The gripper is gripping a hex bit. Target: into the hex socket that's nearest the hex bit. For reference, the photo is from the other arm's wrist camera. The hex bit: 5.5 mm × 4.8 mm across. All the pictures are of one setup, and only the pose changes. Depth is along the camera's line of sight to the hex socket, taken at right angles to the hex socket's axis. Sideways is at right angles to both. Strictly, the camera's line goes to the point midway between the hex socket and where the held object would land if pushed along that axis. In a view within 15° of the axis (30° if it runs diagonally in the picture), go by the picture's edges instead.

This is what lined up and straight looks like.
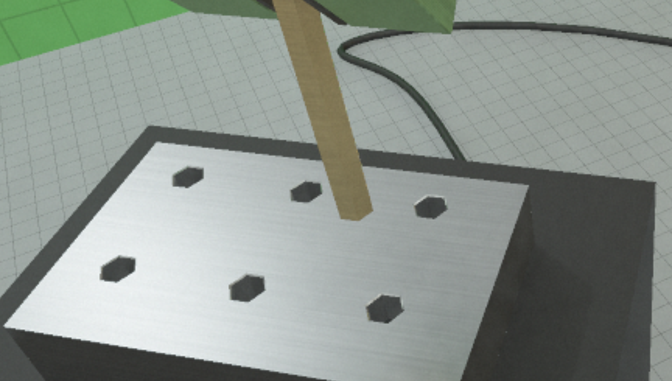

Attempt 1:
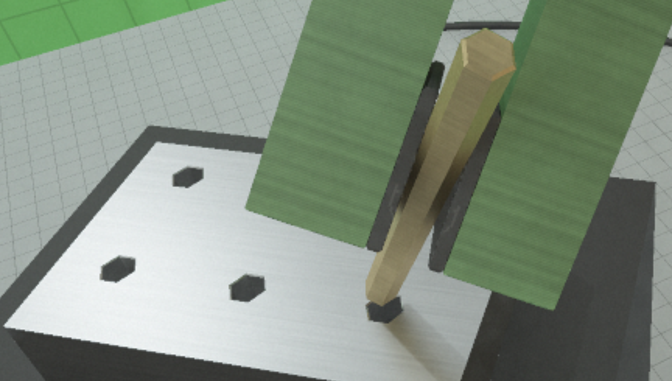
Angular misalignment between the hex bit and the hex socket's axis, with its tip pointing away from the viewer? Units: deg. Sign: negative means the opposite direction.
28
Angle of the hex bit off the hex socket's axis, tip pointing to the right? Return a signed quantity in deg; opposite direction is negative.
-11
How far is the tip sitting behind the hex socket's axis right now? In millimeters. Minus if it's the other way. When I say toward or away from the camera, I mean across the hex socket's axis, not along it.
1.4
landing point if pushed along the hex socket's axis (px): (383, 301)

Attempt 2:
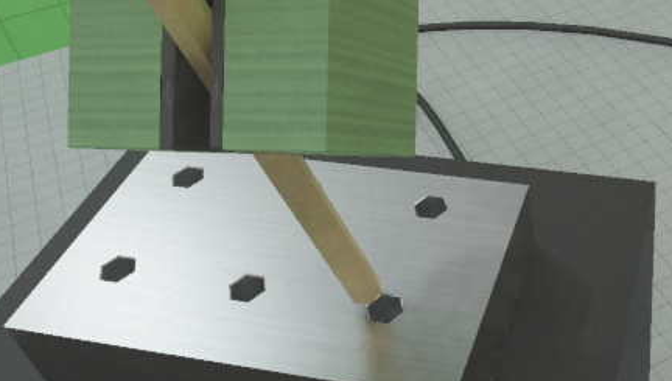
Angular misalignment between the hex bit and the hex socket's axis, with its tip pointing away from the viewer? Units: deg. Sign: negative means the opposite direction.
2
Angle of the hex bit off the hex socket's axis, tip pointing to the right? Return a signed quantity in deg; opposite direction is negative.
10
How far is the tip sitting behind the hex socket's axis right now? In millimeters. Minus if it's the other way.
2.0
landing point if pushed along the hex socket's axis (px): (370, 302)

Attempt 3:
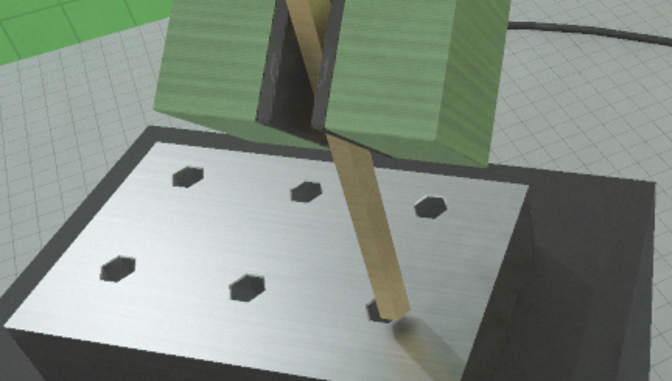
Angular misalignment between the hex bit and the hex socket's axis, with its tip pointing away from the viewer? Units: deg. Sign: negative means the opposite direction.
0
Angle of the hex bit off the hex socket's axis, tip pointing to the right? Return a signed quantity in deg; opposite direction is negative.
0
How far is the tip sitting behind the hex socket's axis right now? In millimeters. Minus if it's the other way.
-2.9
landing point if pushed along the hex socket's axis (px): (397, 318)

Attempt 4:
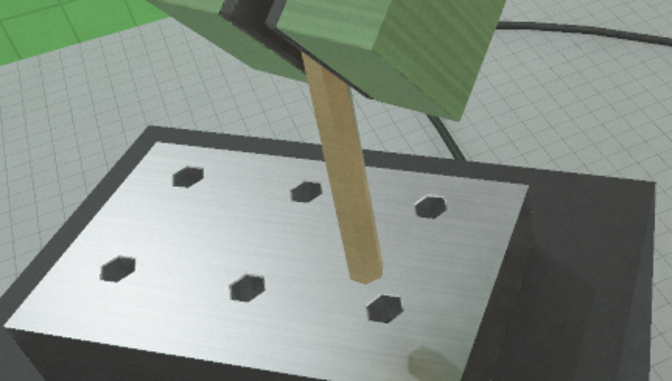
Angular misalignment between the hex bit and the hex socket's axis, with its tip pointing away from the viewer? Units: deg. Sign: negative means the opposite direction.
-7
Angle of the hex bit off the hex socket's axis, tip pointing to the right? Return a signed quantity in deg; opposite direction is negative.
-4
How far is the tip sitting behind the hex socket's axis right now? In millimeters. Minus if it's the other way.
-1.6
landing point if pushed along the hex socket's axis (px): (380, 317)

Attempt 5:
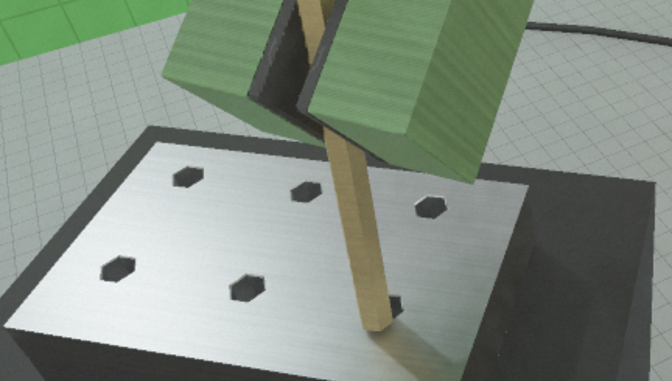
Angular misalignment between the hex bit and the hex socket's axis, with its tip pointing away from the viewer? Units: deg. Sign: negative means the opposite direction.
-5
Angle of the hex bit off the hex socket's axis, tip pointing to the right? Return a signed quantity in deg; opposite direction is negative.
-5
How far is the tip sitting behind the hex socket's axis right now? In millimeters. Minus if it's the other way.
-2.6
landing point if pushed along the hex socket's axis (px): (377, 323)

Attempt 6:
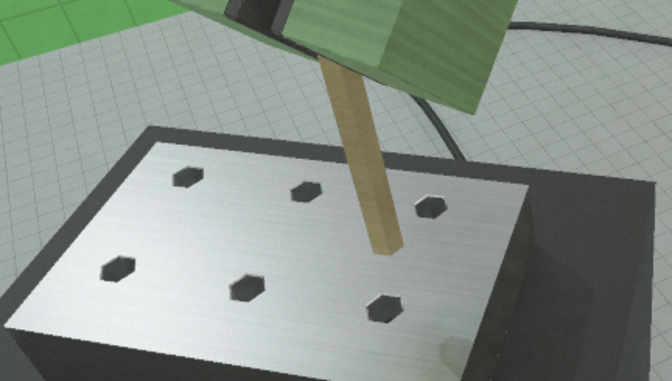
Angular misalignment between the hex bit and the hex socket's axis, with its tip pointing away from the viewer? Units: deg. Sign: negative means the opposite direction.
1
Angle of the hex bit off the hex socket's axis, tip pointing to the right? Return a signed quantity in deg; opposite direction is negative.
0
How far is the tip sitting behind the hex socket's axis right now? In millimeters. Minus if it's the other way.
1.0
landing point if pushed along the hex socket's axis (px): (401, 297)

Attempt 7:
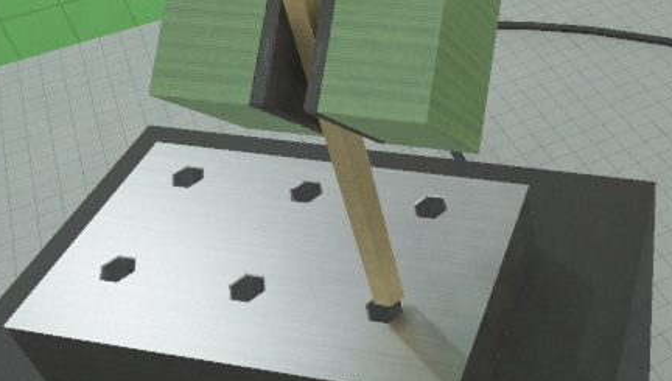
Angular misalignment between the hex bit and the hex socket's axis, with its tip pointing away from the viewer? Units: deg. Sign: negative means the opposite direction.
0
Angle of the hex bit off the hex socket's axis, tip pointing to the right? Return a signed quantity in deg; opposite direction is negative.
0
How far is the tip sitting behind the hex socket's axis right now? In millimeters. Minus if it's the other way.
0.0
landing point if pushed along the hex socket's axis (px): (391, 305)
